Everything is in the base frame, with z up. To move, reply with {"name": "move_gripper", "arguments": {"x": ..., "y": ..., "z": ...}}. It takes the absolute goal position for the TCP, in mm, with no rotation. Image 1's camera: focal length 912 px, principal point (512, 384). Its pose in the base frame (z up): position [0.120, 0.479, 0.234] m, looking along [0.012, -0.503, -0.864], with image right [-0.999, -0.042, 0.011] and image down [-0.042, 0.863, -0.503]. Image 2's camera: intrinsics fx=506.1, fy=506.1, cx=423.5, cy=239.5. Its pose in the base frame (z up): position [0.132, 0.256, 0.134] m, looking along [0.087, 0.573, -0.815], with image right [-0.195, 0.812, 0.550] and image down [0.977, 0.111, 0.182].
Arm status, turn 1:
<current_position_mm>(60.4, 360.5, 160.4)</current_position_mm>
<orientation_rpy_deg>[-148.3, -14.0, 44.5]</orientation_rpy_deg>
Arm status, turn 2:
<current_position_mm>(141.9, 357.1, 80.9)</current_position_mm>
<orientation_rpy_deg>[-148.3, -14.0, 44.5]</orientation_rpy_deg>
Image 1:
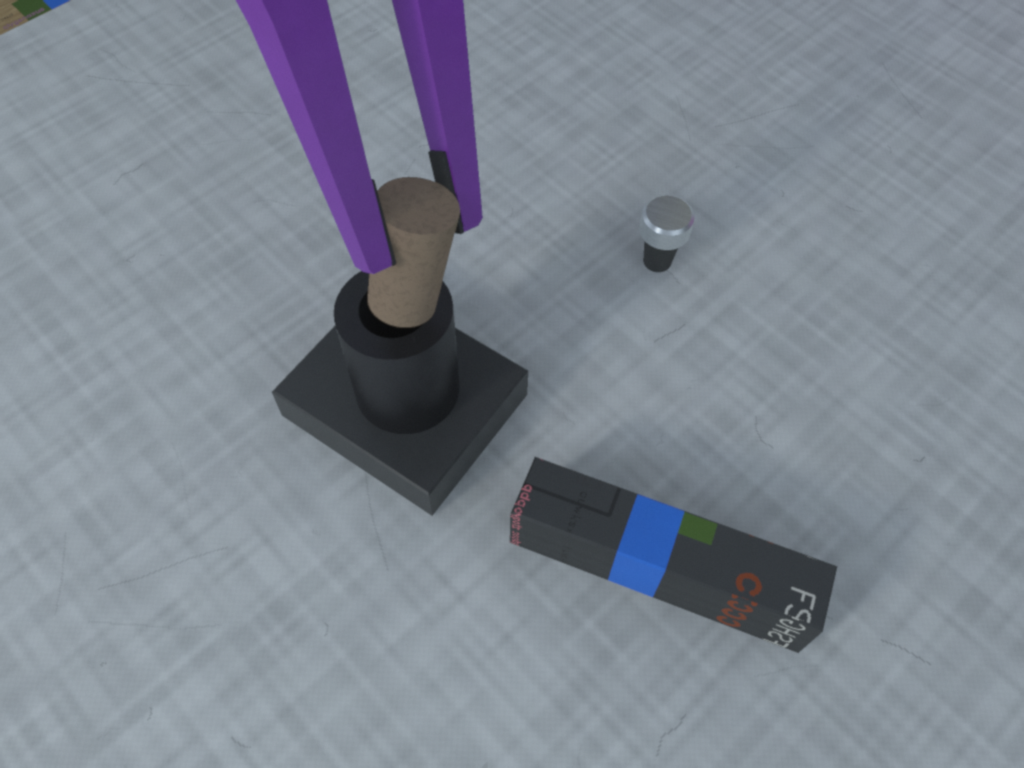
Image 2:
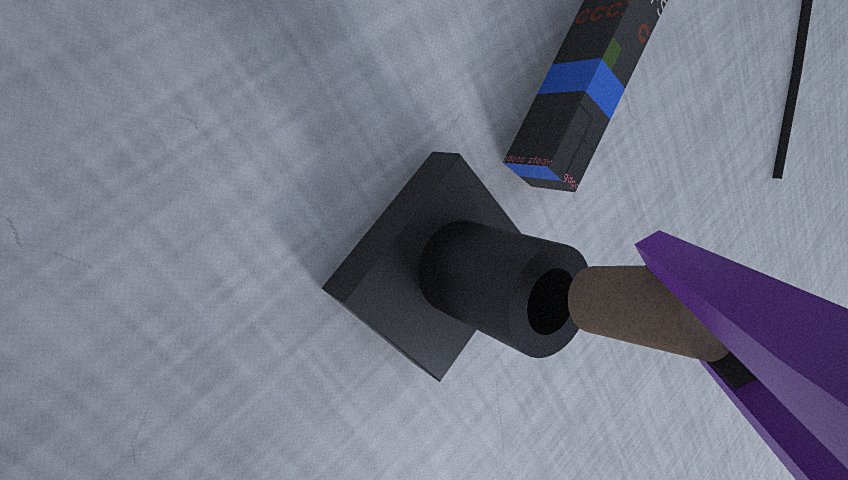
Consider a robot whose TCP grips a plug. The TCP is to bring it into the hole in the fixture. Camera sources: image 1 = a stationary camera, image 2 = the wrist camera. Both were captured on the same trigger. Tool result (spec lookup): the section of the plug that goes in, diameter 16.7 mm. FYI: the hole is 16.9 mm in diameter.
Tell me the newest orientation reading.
[-148.3, -14.0, 44.5]

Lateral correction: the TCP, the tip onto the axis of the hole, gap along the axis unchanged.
{"name": "move_gripper", "arguments": {"x": 145.1, "y": 353.3, "z": 80.9}}
